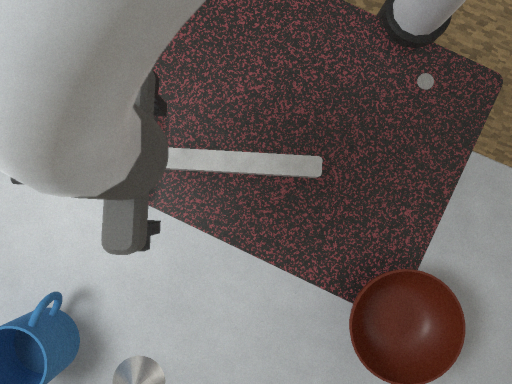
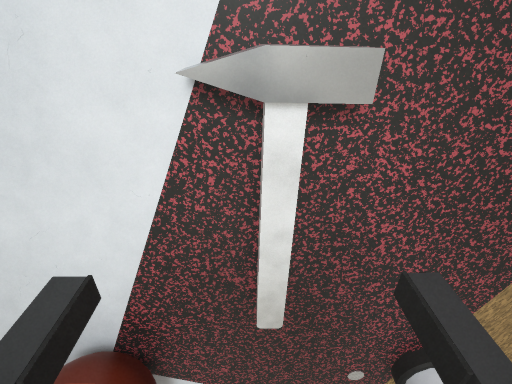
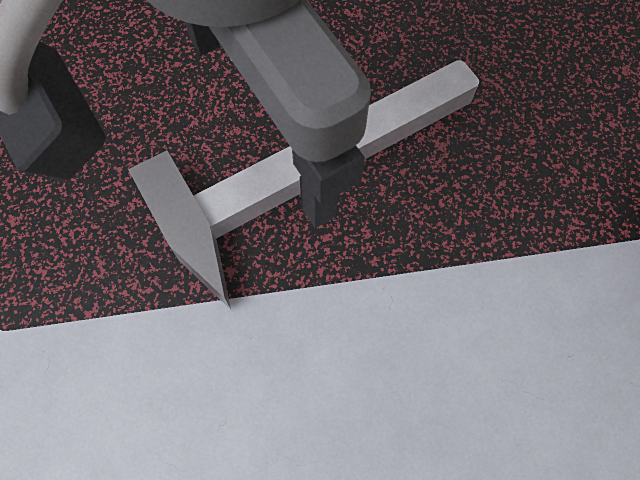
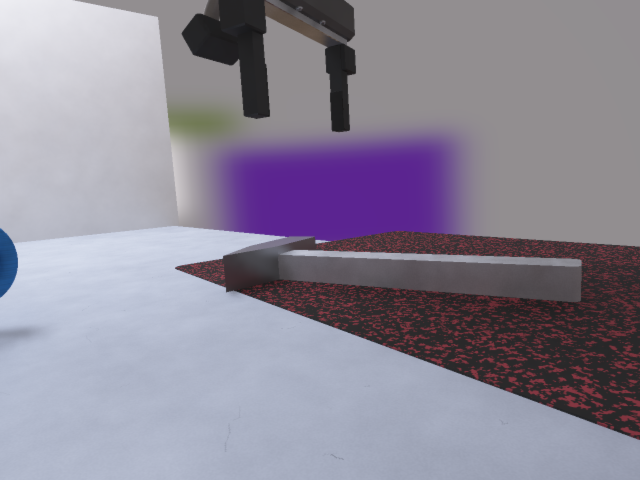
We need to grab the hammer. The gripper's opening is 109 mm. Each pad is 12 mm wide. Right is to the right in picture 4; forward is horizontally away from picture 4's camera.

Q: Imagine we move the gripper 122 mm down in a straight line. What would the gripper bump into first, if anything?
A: Nothing
